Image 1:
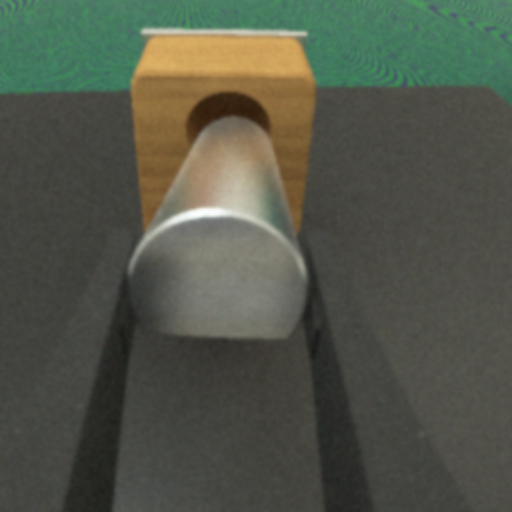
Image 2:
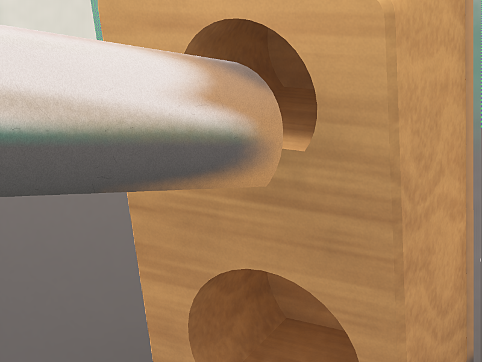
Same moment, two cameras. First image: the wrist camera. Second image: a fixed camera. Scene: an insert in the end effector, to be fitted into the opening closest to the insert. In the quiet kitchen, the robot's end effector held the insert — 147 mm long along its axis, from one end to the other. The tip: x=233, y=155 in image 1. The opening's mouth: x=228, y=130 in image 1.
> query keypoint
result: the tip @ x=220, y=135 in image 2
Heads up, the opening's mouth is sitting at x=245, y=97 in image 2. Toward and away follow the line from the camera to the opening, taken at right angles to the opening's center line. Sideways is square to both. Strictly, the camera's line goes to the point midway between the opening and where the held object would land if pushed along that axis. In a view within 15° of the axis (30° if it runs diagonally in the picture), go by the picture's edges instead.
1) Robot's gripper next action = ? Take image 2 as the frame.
Tilt the insert's tail end 19 degrees down in the image and 9 degrees away from the camera, pivoting on its tip. Move the insert 5 mm up in the image. Then push it straight in.
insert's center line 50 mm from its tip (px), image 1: x=230, y=181
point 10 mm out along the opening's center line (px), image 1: x=228, y=139
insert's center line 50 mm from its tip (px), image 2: x=90, y=130
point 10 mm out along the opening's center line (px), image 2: x=226, y=109
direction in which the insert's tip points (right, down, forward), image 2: [0.56, -0.02, 0.83]
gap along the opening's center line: 18 mm
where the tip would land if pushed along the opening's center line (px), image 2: x=254, y=114
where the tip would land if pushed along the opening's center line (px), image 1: x=232, y=137
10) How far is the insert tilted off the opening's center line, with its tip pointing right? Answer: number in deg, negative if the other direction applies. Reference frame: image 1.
2
